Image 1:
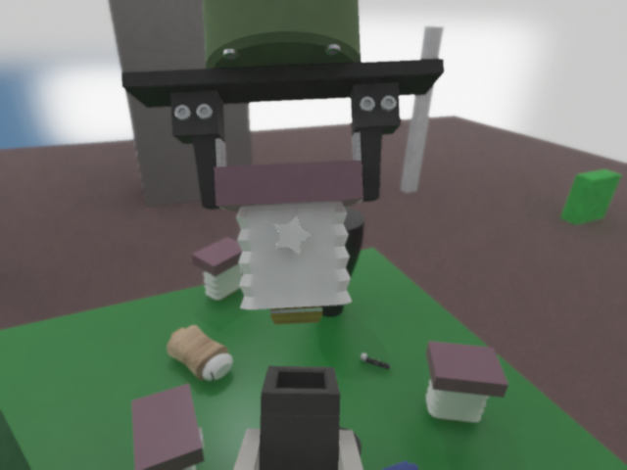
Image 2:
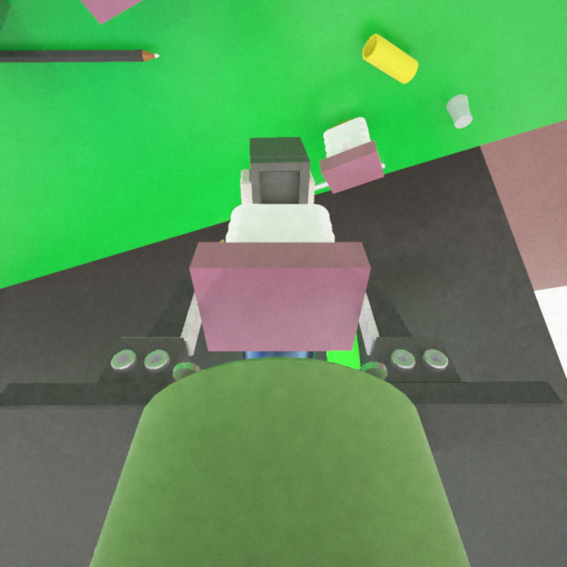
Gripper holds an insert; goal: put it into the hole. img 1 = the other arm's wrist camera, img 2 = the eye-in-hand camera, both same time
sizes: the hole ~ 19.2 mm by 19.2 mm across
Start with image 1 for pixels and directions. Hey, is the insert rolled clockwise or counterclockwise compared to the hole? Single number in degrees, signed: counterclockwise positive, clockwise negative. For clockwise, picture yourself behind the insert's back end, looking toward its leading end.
0

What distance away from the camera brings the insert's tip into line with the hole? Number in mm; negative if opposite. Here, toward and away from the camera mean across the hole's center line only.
3.8

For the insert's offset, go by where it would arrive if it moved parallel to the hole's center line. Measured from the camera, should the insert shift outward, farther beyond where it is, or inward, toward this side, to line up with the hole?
Outward

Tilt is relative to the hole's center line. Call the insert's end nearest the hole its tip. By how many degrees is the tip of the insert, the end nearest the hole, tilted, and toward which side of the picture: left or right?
4° to the right
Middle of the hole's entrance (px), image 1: (301, 378)
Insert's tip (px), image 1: (297, 318)
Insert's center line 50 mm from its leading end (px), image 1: (290, 190)
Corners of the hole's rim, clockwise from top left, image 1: (278, 369), (324, 370), (326, 388), (275, 387)
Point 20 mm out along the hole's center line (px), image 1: (302, 327)
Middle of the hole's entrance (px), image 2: (280, 191)
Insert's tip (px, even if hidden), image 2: (280, 223)
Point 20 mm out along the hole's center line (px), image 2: (283, 210)
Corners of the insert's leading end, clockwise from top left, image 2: (261, 206), (298, 206), (297, 238), (263, 238)
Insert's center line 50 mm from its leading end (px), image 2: (280, 299)
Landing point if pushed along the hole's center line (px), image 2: (276, 198)
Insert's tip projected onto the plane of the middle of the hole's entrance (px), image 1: (295, 381)

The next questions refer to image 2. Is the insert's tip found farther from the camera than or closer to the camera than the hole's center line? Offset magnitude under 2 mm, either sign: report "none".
Farther

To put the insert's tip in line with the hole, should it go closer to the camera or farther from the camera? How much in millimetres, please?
Closer, 3.5 mm
